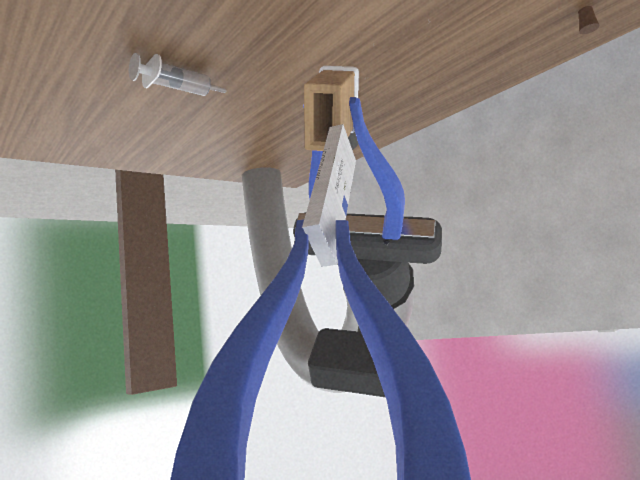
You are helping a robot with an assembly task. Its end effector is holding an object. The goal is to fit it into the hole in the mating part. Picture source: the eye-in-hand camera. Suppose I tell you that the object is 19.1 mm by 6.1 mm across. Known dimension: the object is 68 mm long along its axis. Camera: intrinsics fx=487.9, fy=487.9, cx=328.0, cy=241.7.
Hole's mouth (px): (322,118)
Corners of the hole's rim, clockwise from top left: (312,93), (332,94), (331,143), (312,142)
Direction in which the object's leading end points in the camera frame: [0.14, -0.67, 0.73]
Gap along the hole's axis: 3.7 mm
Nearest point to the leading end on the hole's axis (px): (320,121)
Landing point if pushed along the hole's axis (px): (344,141)
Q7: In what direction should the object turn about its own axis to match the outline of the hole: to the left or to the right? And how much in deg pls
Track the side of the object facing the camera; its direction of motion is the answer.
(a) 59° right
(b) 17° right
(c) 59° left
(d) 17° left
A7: b
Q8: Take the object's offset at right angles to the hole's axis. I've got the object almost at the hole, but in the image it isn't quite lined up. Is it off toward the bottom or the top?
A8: bottom
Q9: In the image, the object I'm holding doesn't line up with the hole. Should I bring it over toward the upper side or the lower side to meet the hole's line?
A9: upper
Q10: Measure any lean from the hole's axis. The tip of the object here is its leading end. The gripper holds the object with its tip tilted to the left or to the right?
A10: The tip is tilted to the left.
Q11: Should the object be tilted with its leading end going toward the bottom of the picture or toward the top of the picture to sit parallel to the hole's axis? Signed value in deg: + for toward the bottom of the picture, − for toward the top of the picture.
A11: 14
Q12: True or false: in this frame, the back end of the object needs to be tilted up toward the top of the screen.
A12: True
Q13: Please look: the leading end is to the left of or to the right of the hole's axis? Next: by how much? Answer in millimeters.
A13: 10.2 mm right
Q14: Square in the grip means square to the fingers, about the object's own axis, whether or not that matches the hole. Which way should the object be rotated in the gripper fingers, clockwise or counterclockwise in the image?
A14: Clockwise
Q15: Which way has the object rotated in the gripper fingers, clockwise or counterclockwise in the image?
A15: Counterclockwise
